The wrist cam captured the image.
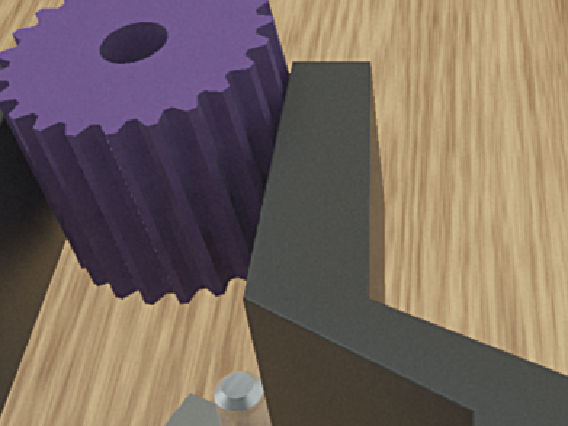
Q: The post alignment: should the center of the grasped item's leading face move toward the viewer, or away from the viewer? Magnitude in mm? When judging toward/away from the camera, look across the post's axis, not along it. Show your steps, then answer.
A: Leading end at (199, 210), post at (237, 385)
Gap along the axis ≈ 25.0 mm
Pushed straight on, it lands at (236, 380)
Its miss has a component of 4.4 px away from the viewer
Scale that way ≈ 7.55 px/mm
Offset = 4.4 / 7.55 = 0.6 mm
Final answer: Toward, 0.6 mm

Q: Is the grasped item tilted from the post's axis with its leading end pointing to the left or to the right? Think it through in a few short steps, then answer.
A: Leading end at (199, 210)
10 mm back along its center line: (167, 127)
If it were straight, that would be at (180, 126)
The difference has a component of 13.6 px to the left
At about 12.17 px/mm, that's 13.6 / 12.17 = 1.1 mm
Its top leans asin(1.1 / 10) = 6° that way, so its leading end points to the right
Final answer: Right

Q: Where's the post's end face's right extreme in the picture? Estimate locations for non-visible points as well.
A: (253, 381)

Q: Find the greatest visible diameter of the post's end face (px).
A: 33 px

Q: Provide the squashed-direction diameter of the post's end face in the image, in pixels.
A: 25 px

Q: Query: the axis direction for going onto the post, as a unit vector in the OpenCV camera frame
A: [-0.01, 0.75, 0.66]

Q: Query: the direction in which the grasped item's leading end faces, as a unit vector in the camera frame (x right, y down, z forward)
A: [0.10, 0.74, 0.67]

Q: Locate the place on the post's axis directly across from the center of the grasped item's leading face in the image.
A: (199, 214)
